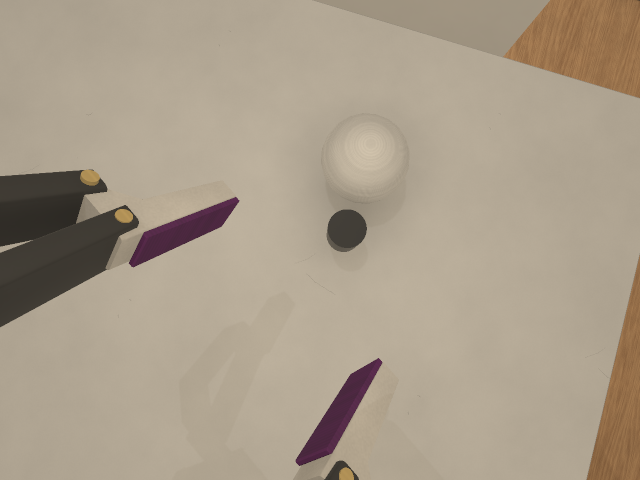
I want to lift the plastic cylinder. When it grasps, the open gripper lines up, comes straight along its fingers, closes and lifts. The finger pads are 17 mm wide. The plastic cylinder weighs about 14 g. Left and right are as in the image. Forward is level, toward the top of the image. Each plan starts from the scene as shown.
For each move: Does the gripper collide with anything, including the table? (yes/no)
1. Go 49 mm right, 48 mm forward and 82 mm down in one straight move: yes
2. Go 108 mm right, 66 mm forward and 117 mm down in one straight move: yes
